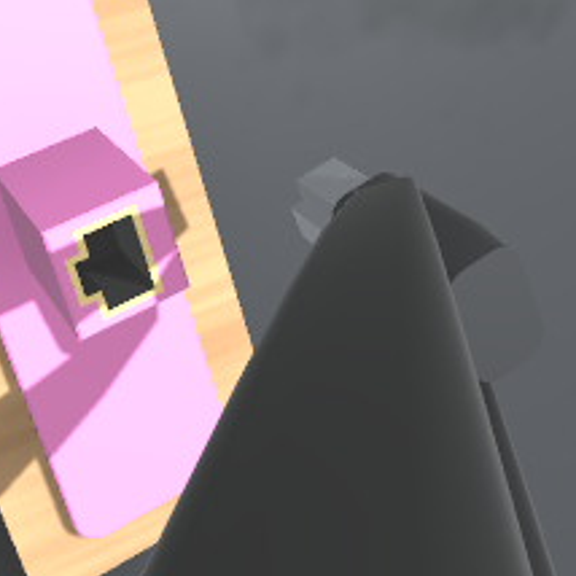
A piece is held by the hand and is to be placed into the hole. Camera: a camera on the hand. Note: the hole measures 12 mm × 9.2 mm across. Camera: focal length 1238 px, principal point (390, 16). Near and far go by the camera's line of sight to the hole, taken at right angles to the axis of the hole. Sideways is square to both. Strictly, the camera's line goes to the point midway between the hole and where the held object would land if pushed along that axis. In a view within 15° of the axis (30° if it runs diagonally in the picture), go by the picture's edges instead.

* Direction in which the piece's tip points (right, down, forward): [-0.50, -0.18, 0.85]
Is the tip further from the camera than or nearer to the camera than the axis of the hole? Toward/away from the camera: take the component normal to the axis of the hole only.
Further
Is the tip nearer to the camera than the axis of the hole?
No
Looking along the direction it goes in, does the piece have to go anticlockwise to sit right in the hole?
No
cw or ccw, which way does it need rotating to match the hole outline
cw
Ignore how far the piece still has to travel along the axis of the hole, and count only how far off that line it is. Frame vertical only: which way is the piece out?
Toward the top
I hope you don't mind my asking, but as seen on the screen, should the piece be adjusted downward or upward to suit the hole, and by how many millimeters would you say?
Downward, 25 mm
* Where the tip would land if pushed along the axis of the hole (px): (313, 191)
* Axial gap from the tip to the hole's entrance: 5 mm
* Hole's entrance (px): (119, 262)
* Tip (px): (328, 201)
